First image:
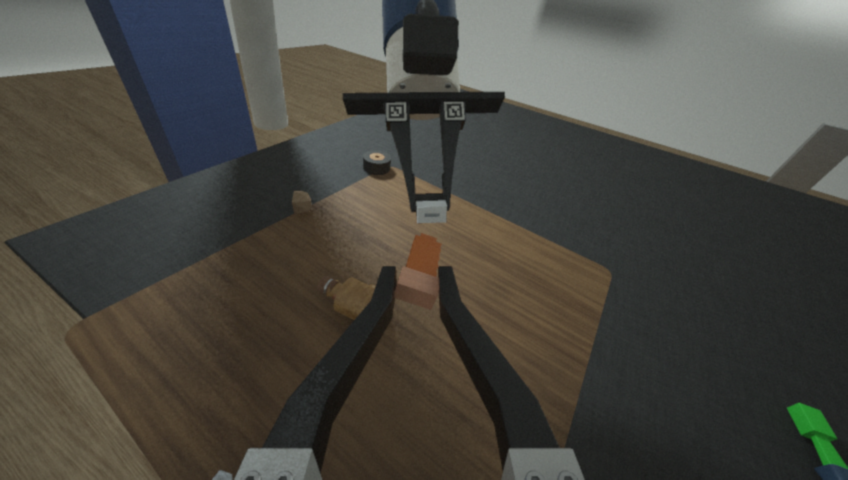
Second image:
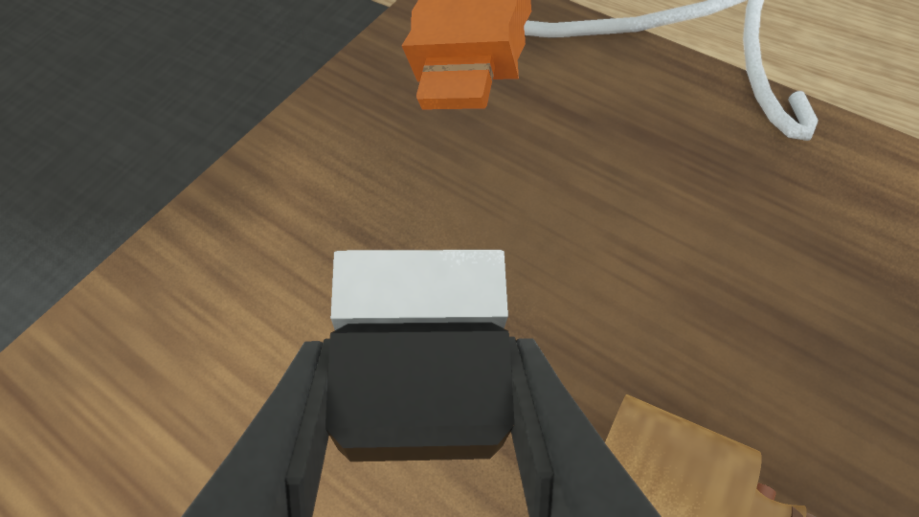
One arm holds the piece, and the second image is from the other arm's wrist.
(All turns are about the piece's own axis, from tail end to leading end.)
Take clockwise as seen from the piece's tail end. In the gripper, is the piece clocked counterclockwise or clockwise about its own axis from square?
clockwise
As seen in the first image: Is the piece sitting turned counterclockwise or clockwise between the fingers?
clockwise
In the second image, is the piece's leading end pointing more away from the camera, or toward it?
toward
